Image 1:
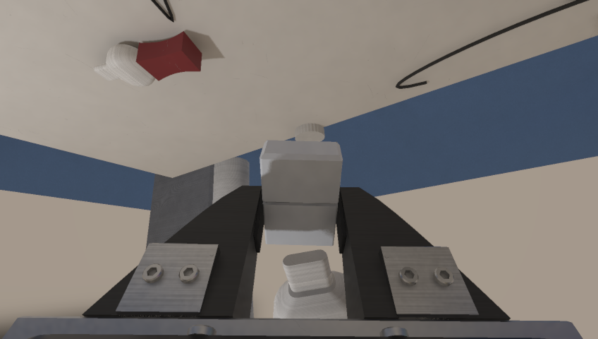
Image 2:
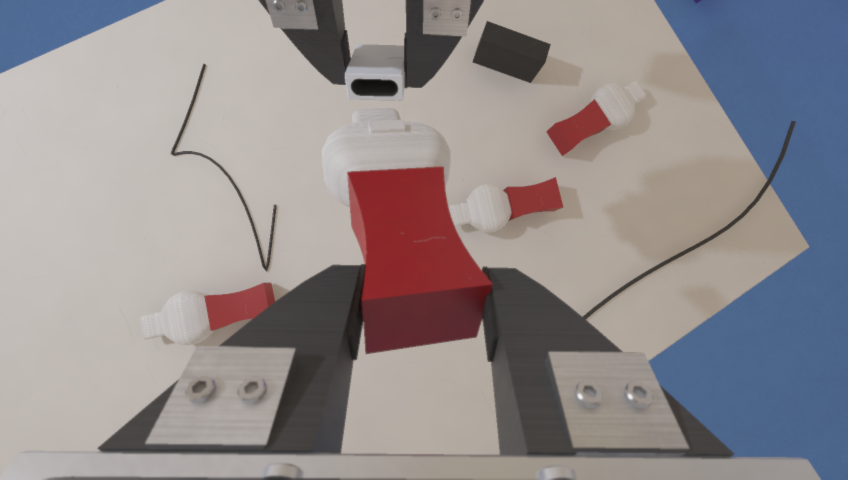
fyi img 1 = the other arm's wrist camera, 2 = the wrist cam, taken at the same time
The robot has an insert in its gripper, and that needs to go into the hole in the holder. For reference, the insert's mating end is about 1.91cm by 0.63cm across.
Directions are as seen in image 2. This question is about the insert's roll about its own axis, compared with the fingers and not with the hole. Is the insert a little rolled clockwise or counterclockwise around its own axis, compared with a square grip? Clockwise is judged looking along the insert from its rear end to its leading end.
clockwise
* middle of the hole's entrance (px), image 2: (374, 87)
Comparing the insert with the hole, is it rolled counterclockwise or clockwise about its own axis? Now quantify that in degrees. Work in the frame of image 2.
3° clockwise
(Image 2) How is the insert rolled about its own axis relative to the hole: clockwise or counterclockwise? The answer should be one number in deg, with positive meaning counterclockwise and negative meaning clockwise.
-3
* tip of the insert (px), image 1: (304, 257)
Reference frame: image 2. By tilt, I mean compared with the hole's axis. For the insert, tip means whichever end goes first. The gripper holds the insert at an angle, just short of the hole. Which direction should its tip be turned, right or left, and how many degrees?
Right, 12 degrees
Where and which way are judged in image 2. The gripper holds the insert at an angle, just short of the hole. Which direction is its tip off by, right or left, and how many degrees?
Left, 12 degrees
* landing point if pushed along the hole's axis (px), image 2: (379, 96)
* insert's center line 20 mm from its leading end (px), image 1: (312, 287)
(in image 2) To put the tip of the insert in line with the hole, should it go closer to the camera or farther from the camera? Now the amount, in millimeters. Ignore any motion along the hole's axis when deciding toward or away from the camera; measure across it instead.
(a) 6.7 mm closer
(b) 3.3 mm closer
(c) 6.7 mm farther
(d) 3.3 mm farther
b
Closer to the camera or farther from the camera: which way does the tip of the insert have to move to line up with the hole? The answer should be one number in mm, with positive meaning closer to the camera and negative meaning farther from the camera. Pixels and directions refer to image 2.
+3.3
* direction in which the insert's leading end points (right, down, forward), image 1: [-0.19, -0.84, -0.50]
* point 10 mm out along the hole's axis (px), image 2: (372, 98)
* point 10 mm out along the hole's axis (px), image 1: (299, 253)
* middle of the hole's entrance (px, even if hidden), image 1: (299, 234)
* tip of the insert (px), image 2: (375, 115)
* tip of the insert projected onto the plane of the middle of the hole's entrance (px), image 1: (305, 227)
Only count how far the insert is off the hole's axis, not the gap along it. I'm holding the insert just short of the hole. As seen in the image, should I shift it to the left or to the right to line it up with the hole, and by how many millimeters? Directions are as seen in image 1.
To the left, 1.9 mm
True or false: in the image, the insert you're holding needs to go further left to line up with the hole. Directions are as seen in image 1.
True
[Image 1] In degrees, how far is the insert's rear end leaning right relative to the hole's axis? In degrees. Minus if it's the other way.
+12
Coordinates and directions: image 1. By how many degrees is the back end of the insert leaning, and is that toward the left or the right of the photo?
12°, toward the right.
